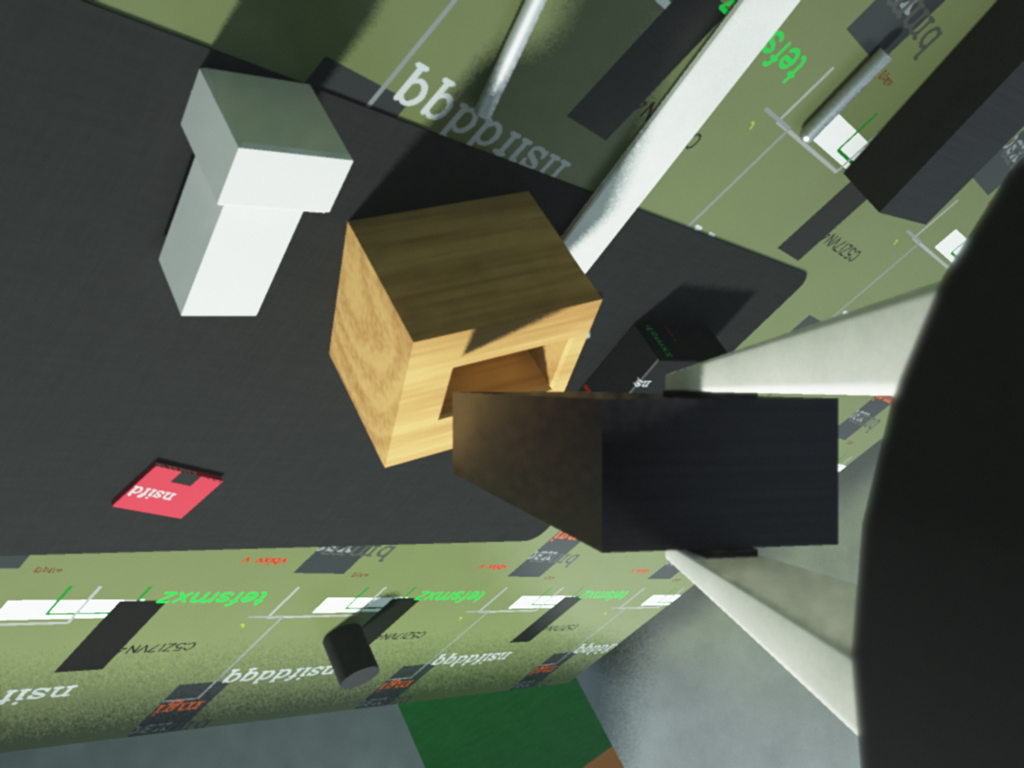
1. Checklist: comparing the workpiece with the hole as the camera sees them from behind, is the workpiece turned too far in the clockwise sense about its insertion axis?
Yes
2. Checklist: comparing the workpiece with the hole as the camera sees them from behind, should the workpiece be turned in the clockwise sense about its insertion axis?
No
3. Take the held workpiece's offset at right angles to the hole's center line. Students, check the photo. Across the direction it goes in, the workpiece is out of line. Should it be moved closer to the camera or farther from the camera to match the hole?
Farther
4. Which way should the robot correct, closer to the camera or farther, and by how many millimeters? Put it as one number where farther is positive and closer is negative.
+8 mm
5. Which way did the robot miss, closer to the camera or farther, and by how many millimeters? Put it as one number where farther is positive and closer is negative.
-8 mm
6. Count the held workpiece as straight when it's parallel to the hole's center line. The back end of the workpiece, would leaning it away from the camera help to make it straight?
Yes
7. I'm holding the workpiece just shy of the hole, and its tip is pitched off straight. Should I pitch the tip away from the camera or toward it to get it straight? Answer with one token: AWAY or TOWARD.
TOWARD
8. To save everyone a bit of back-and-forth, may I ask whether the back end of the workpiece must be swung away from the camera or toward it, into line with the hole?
Away
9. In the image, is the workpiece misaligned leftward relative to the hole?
Yes
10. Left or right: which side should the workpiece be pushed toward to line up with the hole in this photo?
right
